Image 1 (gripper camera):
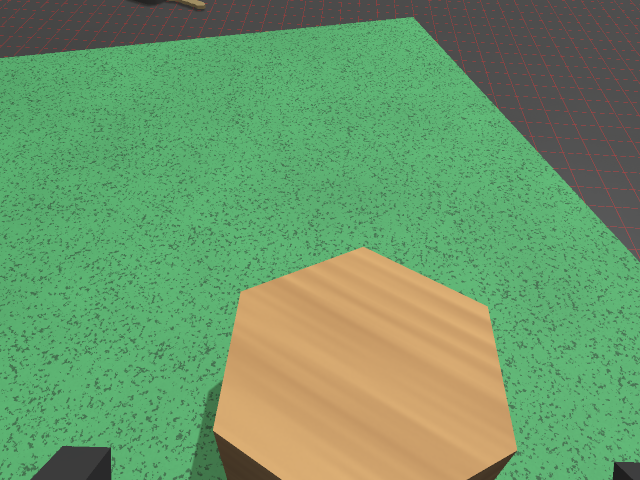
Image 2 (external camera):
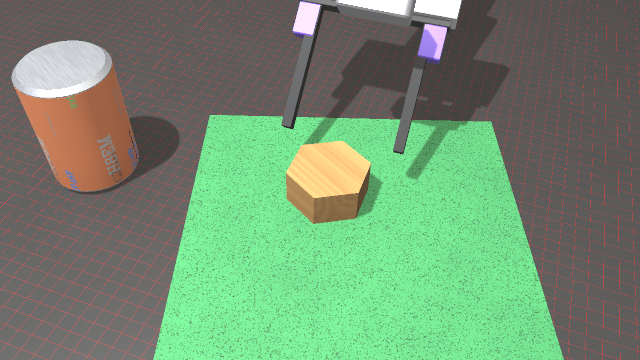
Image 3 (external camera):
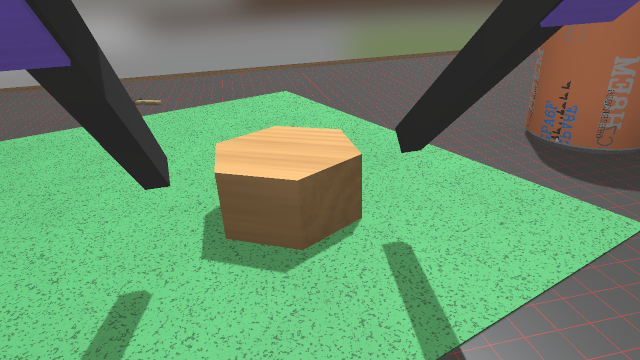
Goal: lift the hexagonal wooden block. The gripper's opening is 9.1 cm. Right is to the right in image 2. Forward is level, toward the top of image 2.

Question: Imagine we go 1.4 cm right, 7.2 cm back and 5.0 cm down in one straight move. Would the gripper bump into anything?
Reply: Yes
